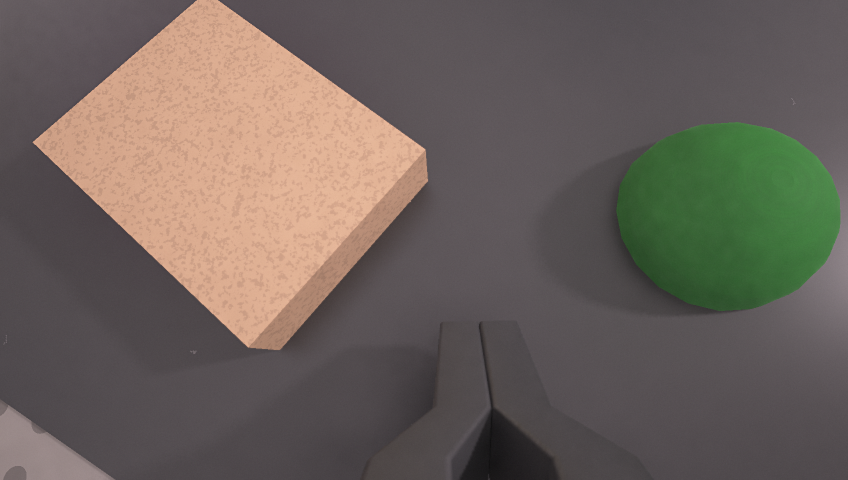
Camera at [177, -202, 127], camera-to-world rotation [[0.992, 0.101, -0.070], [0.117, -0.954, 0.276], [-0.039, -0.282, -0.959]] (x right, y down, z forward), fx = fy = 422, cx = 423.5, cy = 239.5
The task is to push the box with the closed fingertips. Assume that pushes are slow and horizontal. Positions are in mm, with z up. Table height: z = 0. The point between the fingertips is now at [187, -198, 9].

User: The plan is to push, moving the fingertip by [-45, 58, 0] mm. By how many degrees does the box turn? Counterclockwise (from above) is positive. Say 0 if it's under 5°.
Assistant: 25

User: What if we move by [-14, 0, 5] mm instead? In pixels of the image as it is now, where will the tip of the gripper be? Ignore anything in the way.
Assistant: [426, 349]
